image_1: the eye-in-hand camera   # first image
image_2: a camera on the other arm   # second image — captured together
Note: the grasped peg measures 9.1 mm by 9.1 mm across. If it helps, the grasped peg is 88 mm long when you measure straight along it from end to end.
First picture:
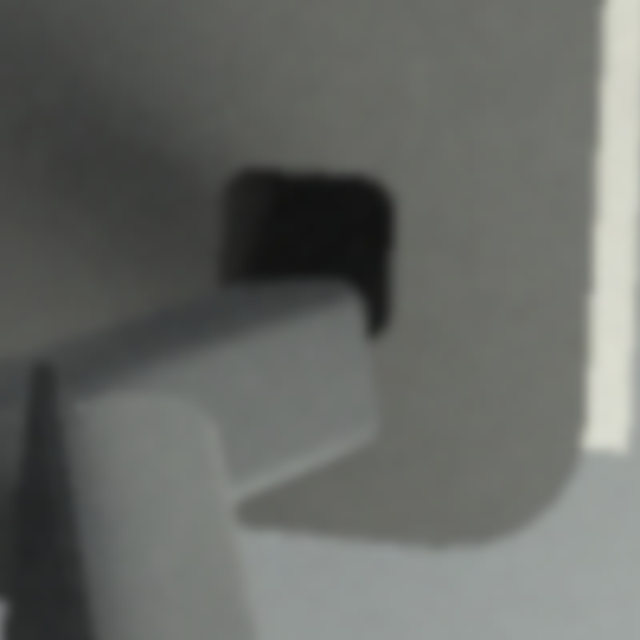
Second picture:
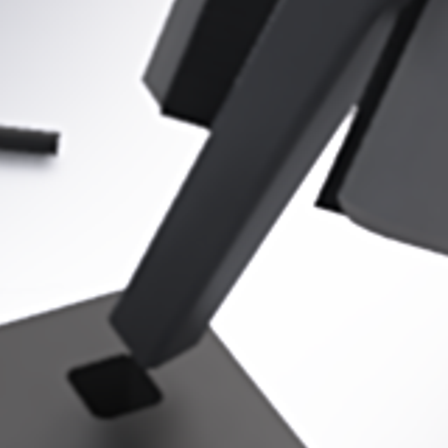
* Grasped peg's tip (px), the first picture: (294, 365)
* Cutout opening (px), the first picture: (306, 254)
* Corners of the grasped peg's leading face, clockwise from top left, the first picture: (209, 287), (357, 278), (382, 445), (233, 449)
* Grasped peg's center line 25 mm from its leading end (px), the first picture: (61, 451)
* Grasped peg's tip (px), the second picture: (154, 327)
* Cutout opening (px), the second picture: (114, 386)
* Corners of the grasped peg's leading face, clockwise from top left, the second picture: (102, 315), (161, 281), (206, 340), (146, 374)
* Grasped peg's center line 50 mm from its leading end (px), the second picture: (296, 92)
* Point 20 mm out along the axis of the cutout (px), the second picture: (131, 261)
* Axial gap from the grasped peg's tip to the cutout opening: 7.9 mm
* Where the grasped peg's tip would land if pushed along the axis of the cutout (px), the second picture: (147, 375)
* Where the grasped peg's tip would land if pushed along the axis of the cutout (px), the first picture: (306, 333)
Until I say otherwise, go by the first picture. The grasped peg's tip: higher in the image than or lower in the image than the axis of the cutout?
Lower
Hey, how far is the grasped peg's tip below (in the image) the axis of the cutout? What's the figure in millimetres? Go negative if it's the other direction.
4.6
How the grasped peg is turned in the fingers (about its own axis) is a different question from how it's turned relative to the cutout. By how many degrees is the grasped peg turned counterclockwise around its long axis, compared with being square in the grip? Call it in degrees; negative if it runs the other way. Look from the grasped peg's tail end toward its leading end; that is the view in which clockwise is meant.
12
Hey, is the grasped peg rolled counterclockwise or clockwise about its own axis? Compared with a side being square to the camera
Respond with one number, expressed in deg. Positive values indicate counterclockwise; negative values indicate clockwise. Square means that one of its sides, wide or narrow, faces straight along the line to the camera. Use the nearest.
-16
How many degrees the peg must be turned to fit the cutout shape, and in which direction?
12° clockwise
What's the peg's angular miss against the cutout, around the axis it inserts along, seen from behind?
12 degrees counterclockwise
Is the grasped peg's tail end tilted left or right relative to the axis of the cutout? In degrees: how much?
Left, 22 deg
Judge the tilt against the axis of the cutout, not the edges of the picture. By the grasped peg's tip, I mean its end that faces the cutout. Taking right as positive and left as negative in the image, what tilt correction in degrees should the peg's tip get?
-22°
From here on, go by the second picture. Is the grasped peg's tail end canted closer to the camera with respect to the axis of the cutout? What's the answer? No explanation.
Yes
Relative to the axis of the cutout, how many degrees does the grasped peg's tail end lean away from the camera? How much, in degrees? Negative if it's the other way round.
-19
